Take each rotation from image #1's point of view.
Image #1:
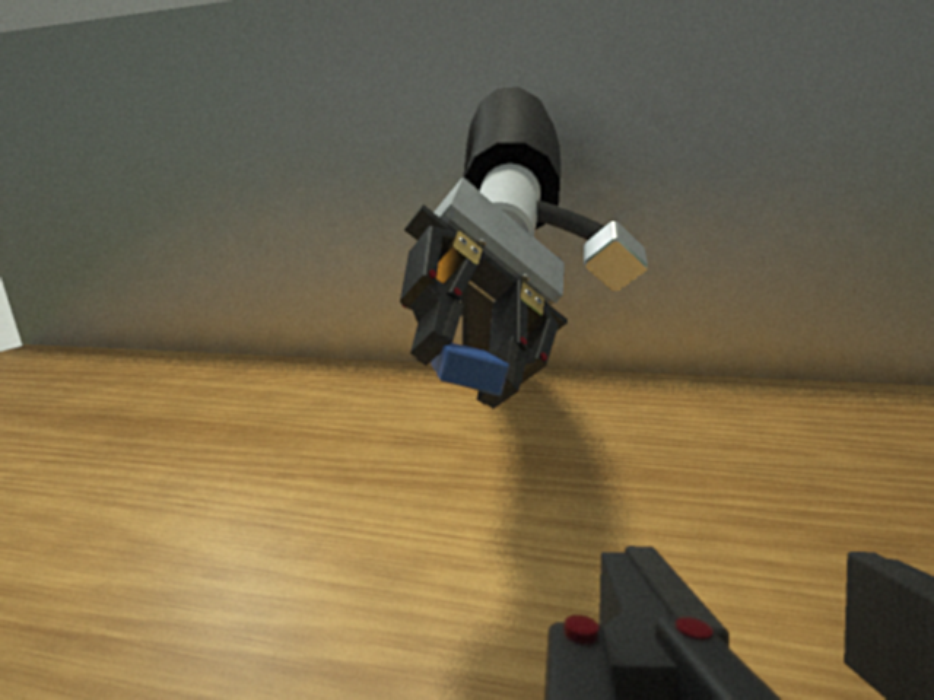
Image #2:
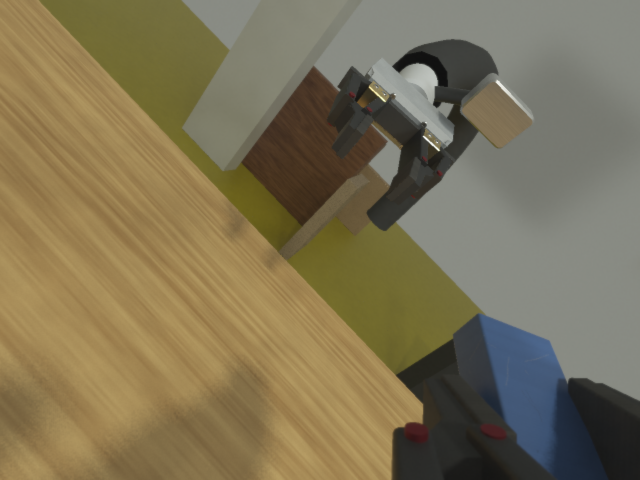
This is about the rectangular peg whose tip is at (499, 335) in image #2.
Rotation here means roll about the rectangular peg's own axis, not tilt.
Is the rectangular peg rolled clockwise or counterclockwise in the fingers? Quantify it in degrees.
20 degrees counterclockwise
